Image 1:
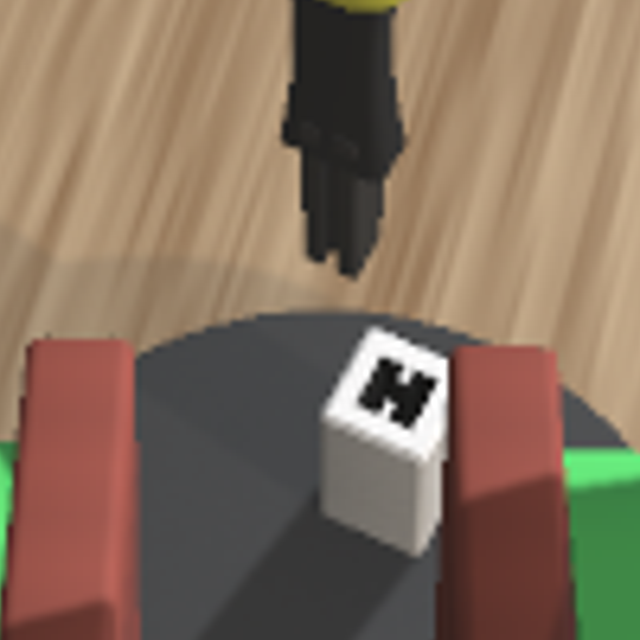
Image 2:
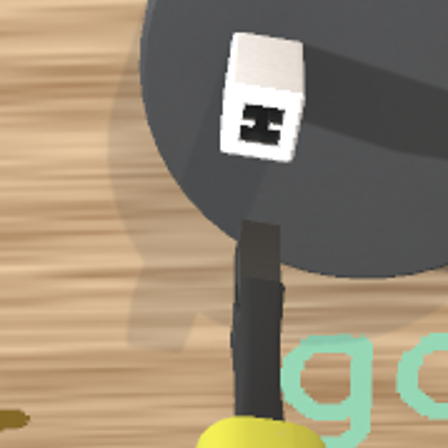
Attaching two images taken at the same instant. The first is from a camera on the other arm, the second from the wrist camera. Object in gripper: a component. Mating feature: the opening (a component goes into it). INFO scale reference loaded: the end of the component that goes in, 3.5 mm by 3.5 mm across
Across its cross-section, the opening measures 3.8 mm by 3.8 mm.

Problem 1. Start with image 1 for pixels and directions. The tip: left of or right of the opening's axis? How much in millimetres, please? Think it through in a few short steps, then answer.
Tip at [342, 248], opening at [396, 392]
Gap along the axis ≈ 15.8 mm
Pushed straight in, it lands at [340, 373]
Its miss has a component of 56.4 px left
Scale that way ≈ 15.73 px/mm
Offset = 56.4 / 15.73 = 3.6 mm
Final answer: left, 3.6 mm

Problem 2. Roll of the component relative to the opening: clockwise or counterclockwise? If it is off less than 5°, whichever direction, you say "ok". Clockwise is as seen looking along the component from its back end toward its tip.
ok

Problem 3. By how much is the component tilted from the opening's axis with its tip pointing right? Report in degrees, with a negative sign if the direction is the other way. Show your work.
Tip at [342, 248]
20 mm back along its center line: [342, 70]
If it were straight, that would be at [345, 66]
The difference has a component of 2.0 px left
At about 17.99 px/mm, that's 2.0 / 17.99 = 0.1 mm
Its back end leans asin(0.1 / 20) = 0° that way
Final answer: 0

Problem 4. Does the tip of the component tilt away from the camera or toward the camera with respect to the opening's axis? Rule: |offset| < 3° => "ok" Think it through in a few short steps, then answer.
If it were straight, the component would be seen about 30° from end-on
It's seen about 30° from end-on
Its back end leans 30 - 30 = 0°
Final answer: ok

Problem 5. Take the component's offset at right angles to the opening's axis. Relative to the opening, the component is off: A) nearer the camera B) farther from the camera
B
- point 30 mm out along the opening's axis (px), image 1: [406, 141]
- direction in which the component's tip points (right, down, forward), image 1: [0.01, 0.57, 0.82]
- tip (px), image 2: [257, 238]
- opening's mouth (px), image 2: [261, 125]
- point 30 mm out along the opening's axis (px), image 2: [257, 284]
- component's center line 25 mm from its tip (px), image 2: [257, 401]
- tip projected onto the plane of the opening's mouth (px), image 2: [259, 160]
